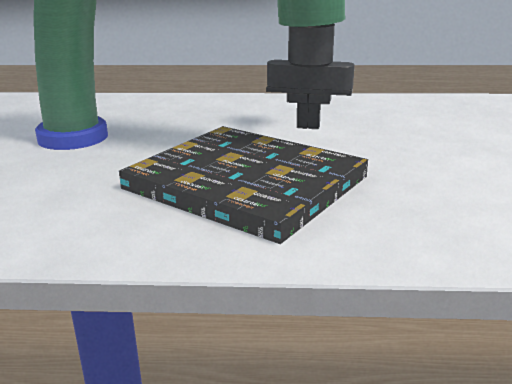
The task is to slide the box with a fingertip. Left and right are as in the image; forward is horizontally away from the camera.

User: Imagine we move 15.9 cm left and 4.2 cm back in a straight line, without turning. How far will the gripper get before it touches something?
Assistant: All the way
